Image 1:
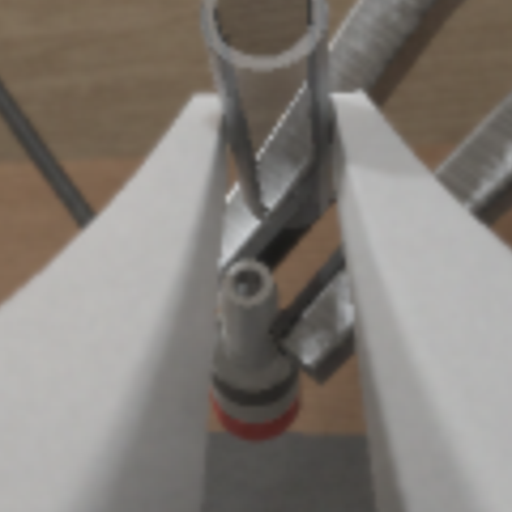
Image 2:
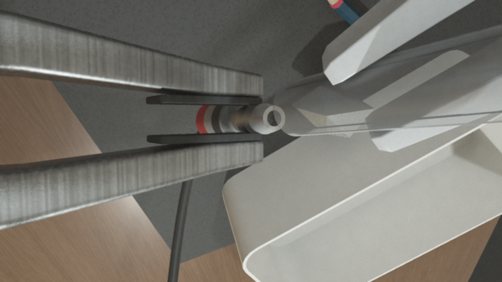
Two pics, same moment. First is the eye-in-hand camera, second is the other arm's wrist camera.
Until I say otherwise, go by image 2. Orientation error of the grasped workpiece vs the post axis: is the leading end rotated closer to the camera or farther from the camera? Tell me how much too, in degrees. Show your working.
If it were straight, the grasped workpiece would be seen about 33° from end-on
It's seen about 41° from end-on
Its rear end leans 41 - 33 = 8° farther from the camera, so its leading end points closer to the camera
Answer: 8° closer
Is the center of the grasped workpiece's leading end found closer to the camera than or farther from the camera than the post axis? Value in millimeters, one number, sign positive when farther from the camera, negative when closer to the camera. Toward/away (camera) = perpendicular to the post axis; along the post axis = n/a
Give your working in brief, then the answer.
Image 2: leading end at [294, 108], post at [274, 118]
Image 1: leading end at [287, 186], post at [247, 282]
Let g be the gap along the axis, d the offset away from image 2's camera, and s the offset downward in image 2
s ≈ -2.1 mm
In image 2 it looks 4.6 mm out along the axis: 0.49 g + 0.87 d + 0.02 s = 4.6
In image 1 it looks 12.5 mm out along the axis: 0.41 g - 0.66 d + 0.63 s = 12.5
Solving: g = 22.2 mm, d = -7.2 mm
Answer: -7.2
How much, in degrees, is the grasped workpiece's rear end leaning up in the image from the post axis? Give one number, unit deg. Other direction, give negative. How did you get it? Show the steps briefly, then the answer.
Leading end at [294, 108]
30 mm back along its center line: [418, 88]
If it were straight, that would be at [401, 99]
The difference has a component of 11.1 px up in the image
At about 6.51 px/mm, that's 11.1 / 6.51 = 1.7 mm
Its rear end leans asin(1.7 / 30) = 3° that way, so its leading end points down in the image
Answer: +3
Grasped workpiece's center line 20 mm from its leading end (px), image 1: [279, 128]
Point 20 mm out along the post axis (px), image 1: [242, 221]
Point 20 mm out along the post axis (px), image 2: [315, 116]
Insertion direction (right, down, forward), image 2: [-0.41, -0.04, 0.91]
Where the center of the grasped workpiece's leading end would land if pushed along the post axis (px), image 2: [251, 112]
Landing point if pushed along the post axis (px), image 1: [288, 256]
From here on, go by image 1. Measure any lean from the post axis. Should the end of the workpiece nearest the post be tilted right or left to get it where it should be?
left
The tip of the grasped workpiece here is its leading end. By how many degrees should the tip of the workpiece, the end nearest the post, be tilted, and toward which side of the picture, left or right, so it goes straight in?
3° to the left
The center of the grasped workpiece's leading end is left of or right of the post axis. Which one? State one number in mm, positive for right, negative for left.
+6.3
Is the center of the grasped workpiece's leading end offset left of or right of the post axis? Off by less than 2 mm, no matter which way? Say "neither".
Right
